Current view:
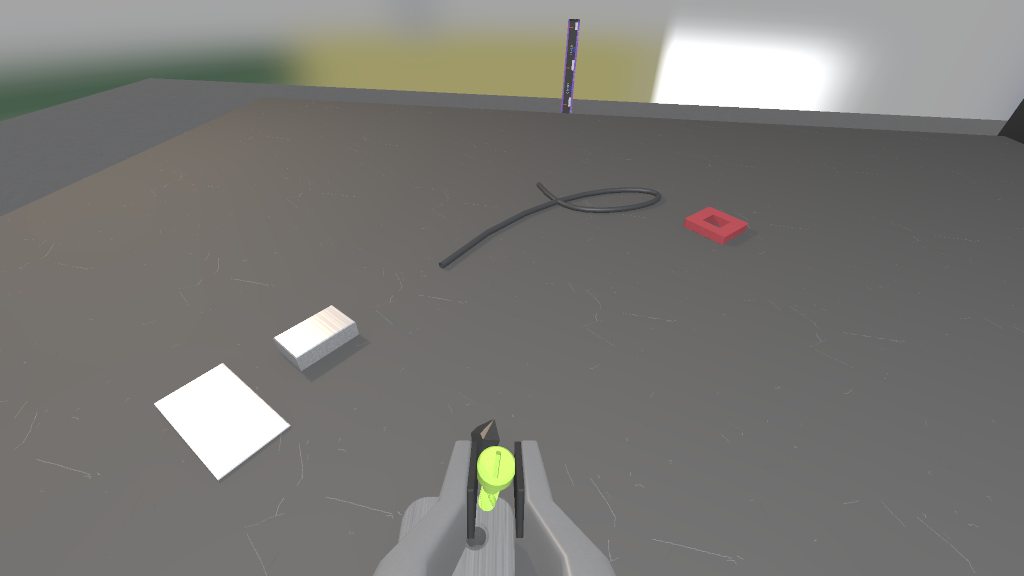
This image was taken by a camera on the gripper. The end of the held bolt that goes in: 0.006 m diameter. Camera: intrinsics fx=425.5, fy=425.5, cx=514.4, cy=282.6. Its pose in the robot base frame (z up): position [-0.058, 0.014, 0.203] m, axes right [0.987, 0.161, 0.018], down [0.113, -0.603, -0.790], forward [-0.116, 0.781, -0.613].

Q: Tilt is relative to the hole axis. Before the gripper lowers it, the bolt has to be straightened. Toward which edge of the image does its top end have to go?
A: Left
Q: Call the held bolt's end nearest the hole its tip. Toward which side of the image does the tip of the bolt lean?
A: Left
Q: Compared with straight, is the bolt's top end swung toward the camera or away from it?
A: The top end is swung toward the camera.
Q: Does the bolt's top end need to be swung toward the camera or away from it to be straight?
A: The top end needs to be swung away from the camera.
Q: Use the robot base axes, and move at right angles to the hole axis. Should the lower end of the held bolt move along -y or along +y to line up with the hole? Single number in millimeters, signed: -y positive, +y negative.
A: 1
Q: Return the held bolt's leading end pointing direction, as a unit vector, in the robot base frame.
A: [-0.14, 0.09, -0.99]
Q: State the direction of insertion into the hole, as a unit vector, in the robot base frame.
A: [0.00, 0.00, -1.00]
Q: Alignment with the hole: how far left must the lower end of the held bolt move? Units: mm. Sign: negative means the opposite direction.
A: 5
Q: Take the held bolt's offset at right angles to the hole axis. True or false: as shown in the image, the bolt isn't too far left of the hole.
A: True
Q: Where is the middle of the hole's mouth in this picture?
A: [475, 535]
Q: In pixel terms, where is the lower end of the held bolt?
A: [487, 502]
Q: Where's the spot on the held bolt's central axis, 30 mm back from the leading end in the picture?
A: [496, 465]
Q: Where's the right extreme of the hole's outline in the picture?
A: [485, 534]
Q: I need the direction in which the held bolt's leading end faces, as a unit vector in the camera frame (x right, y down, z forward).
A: [-0.14, 0.71, 0.69]
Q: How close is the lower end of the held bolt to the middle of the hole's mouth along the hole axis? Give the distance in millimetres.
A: 26 mm
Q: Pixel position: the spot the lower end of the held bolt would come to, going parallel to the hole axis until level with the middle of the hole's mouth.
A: [488, 534]
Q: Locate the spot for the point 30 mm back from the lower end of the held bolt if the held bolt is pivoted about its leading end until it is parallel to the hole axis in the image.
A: [484, 453]
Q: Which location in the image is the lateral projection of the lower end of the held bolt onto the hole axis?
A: [472, 503]
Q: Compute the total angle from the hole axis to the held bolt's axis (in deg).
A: 9 degrees
